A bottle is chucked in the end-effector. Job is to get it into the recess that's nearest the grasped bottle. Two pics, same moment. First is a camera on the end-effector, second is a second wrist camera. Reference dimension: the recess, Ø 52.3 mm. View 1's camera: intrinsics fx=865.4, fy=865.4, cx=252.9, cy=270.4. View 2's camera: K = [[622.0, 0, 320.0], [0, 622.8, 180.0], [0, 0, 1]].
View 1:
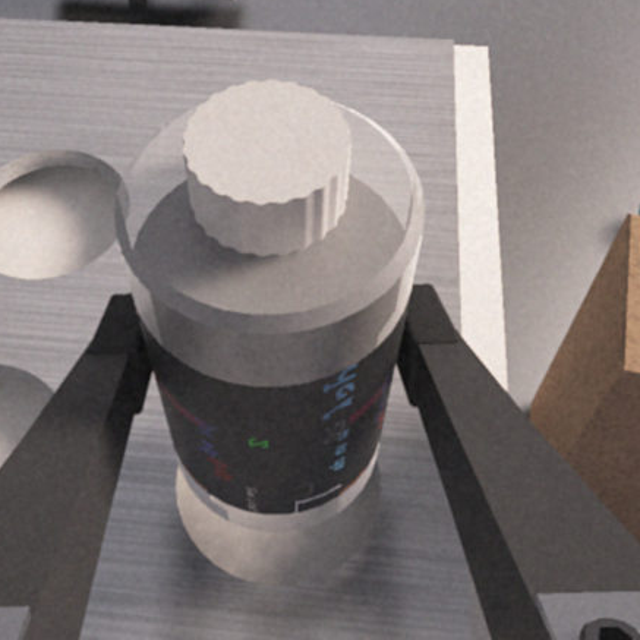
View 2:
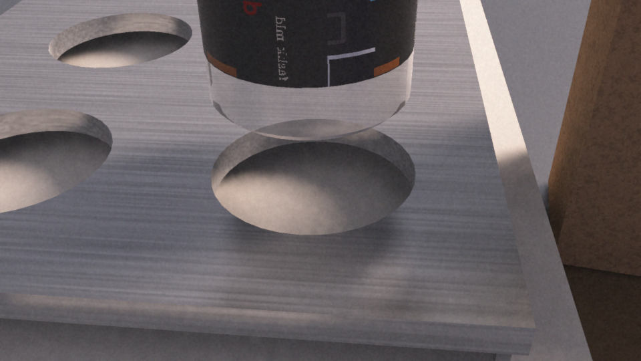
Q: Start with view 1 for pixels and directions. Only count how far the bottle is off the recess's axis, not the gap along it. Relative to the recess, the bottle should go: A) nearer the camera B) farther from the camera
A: A
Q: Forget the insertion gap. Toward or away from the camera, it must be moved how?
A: Toward the camera
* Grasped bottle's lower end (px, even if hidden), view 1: (276, 435)
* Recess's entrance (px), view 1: (278, 480)
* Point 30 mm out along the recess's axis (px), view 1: (276, 431)
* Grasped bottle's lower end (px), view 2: (310, 92)
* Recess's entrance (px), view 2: (313, 169)
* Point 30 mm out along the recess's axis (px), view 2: (310, 60)
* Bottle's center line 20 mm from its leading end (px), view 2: (308, 12)
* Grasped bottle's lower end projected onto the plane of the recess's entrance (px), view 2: (312, 161)
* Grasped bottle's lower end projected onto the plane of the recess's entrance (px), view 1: (277, 467)
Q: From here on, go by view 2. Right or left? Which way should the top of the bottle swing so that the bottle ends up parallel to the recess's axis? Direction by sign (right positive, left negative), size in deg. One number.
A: 0
